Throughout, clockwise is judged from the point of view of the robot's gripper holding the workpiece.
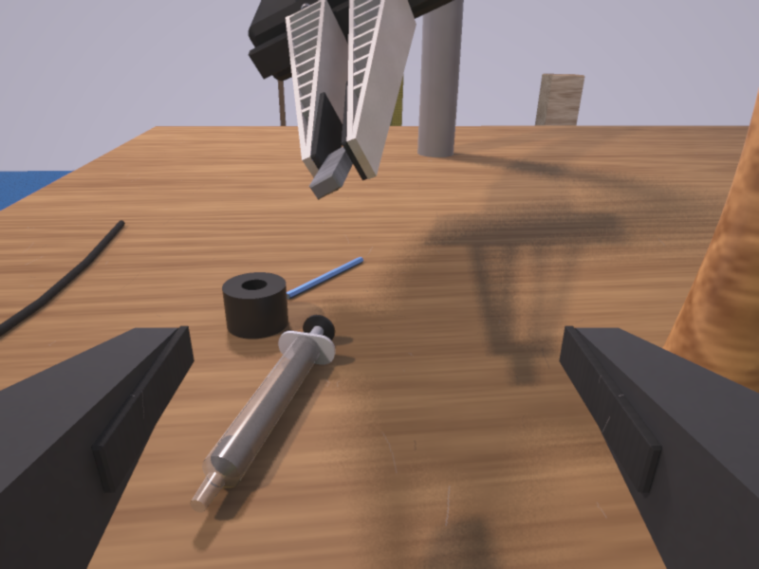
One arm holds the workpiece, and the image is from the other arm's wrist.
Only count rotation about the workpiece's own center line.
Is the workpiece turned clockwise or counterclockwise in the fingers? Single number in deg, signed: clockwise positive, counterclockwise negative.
7.1
